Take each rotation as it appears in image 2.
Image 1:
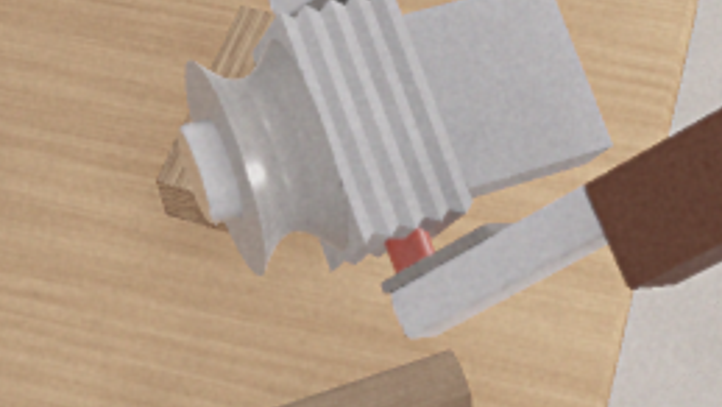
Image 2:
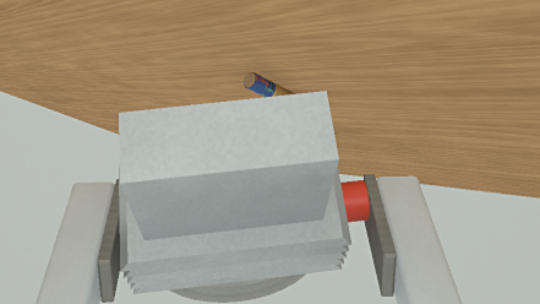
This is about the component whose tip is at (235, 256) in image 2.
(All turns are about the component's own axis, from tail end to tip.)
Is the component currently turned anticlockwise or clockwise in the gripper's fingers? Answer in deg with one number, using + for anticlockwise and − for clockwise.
5
